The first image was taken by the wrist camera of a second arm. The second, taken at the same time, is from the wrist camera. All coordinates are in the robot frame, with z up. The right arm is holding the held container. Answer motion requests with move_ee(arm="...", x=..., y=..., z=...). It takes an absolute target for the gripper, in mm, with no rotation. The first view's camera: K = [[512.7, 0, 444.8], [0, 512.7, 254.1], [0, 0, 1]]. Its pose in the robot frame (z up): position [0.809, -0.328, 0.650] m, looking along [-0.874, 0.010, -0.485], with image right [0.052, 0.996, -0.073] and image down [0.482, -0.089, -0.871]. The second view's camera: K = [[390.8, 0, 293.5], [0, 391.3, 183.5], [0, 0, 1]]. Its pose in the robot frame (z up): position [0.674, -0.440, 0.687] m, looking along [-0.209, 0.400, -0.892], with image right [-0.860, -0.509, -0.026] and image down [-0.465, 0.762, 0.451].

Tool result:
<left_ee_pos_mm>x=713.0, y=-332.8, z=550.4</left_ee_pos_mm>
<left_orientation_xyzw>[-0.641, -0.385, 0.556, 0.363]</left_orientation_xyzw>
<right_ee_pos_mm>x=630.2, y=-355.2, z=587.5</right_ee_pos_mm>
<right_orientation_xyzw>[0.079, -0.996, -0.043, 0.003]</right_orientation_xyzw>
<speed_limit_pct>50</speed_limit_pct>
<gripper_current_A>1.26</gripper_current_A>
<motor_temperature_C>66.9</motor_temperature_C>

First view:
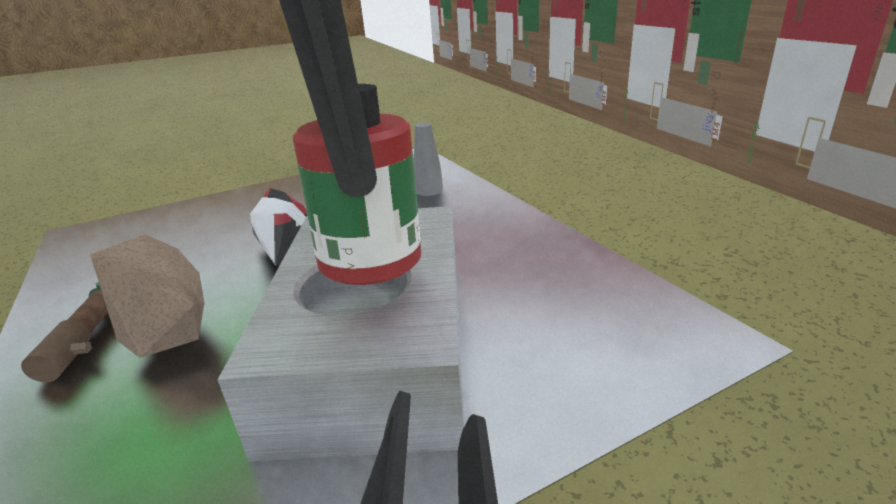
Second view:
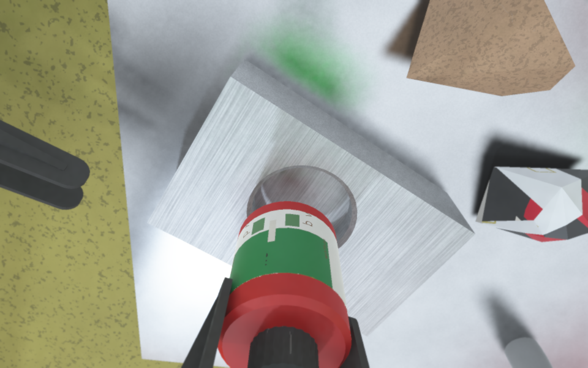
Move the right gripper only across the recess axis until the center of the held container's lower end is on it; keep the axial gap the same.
move_ee(arm="right", x=628.4, y=-363.7, z=587.5)
